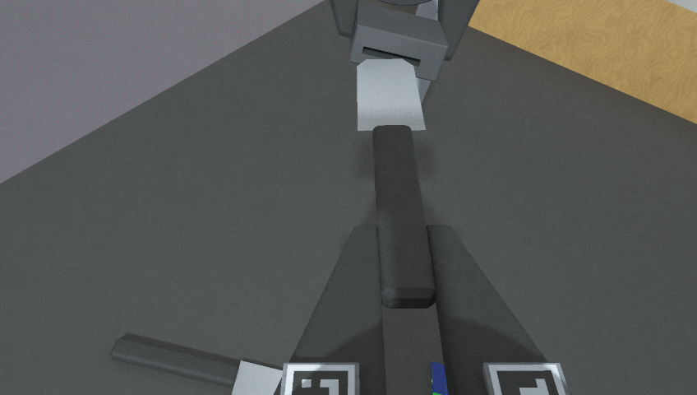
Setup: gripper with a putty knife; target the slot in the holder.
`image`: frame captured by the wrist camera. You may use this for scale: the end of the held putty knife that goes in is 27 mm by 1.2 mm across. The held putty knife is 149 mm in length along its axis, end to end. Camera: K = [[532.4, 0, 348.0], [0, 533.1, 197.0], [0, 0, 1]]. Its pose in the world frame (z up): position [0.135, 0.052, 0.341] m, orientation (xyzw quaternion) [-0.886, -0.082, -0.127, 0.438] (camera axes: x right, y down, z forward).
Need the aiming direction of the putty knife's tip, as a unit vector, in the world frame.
[-0.04, 1.00, 0.04]

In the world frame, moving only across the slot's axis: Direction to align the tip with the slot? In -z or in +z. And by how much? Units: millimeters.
0 mm

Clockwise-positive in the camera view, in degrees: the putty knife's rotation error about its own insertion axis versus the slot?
-13.7°

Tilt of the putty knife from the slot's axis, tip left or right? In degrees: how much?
0.4 deg left

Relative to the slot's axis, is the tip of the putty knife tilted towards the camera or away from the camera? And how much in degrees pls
4.7 deg towards

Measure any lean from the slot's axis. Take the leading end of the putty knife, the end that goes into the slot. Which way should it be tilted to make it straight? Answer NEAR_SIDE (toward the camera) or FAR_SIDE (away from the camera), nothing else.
FAR_SIDE

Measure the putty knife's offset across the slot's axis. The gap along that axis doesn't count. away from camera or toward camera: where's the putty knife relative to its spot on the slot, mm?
toward camera, 1 mm

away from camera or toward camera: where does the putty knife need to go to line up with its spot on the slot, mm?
away from camera, 1 mm

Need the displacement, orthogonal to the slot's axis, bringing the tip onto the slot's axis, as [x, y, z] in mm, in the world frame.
[3.8, 0.0, 0.4]

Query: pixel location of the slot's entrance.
(391, 56)

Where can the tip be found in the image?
(384, 59)

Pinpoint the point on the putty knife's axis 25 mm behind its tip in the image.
(386, 84)

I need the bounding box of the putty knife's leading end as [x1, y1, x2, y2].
[366, 58, 402, 60]

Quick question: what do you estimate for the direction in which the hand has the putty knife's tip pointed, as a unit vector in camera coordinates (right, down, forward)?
[0.01, -0.64, 0.76]

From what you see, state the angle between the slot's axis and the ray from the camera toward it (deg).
21.0

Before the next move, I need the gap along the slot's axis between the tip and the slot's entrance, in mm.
6

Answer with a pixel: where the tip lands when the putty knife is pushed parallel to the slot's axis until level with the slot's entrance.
(384, 55)

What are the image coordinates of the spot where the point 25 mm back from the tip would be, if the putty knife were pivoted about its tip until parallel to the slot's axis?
(386, 80)
